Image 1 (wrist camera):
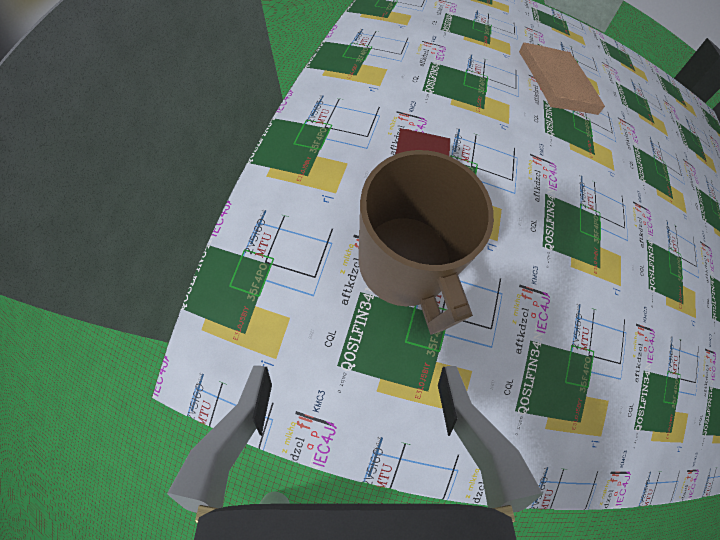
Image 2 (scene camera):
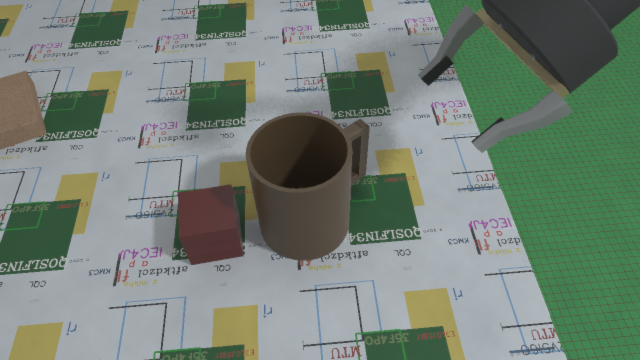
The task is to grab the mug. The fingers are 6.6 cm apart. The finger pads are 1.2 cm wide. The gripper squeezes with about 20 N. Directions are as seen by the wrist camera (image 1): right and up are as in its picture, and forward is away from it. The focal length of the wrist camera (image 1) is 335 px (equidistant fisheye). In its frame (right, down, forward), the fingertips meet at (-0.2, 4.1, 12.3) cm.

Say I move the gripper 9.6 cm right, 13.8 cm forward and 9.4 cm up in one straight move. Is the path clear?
No.

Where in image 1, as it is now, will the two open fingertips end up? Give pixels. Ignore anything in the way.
(436, 203) and (510, 207)

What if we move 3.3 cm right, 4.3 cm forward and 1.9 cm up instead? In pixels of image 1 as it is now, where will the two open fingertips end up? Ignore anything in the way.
(355, 314) and (481, 312)

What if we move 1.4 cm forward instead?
(278, 365) and (432, 366)

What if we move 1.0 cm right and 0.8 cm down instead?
(295, 397) and (462, 394)

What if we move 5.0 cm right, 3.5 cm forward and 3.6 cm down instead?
(390, 421) and (509, 411)
